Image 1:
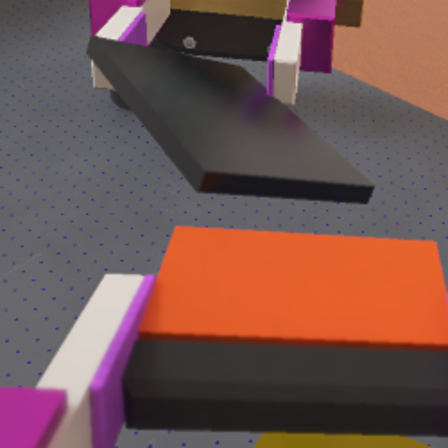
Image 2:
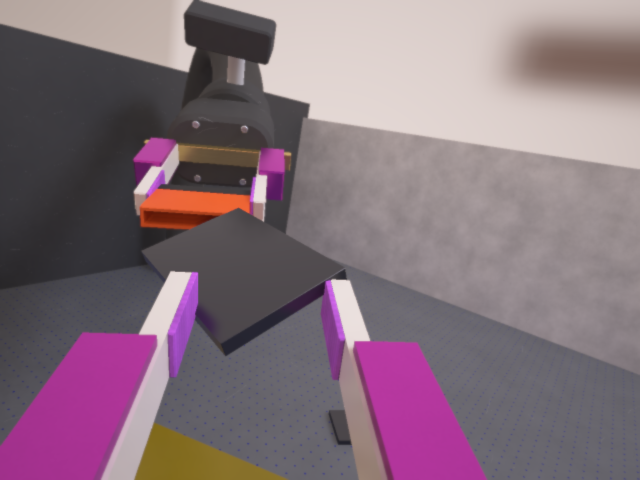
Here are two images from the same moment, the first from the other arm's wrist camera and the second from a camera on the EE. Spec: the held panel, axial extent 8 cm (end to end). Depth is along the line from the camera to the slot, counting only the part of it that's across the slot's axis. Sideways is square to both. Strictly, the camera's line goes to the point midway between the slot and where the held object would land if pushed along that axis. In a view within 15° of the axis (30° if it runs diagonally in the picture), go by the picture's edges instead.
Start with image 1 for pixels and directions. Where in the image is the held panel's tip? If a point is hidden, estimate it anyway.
(294, 189)
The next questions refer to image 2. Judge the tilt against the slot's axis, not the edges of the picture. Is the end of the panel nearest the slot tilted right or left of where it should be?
left
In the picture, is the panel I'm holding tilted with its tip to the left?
Yes
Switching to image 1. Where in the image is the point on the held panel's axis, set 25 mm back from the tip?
(248, 141)
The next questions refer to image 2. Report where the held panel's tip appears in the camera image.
(194, 232)
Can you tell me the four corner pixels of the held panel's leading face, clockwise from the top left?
(141, 250), (238, 207), (241, 217), (145, 261)
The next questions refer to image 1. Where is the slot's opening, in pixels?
(307, 254)
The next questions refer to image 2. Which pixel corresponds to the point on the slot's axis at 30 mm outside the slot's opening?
(182, 243)
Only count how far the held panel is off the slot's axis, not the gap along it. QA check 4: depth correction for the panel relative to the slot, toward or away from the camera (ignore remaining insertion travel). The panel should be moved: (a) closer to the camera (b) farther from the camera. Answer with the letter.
b
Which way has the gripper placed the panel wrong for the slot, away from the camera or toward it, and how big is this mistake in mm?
Toward the camera, 4.0 mm.
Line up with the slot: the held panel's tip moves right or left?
left
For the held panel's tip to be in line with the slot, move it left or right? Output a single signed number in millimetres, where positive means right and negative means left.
-2.6
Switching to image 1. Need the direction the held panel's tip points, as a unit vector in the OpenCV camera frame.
[0.58, 0.50, -0.64]
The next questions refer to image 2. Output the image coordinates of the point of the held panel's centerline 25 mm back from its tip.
(217, 251)
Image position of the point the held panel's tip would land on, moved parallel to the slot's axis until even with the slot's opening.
(202, 216)
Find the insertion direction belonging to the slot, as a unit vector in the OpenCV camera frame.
[-0.10, -0.39, 0.92]
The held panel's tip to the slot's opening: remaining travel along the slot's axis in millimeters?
23.0 mm
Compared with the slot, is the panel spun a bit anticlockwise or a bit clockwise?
anticlockwise
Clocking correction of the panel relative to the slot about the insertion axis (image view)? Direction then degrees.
CW 18 deg
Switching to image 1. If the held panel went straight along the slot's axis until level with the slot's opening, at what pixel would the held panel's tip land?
(288, 243)
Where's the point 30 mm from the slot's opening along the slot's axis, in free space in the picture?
(312, 185)
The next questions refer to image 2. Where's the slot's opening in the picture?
(194, 220)
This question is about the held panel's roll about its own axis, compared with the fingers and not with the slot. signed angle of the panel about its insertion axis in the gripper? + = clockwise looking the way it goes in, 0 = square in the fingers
-19°
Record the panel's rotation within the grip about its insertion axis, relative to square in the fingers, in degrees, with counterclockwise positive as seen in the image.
+19°
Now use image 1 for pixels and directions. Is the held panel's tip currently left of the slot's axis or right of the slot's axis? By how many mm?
left, 4.1 mm
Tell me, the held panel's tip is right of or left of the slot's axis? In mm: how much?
left, 4.1 mm
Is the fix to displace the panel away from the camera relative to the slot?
Yes
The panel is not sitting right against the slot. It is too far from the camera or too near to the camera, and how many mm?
Too near to the camera, by 2.5 mm.
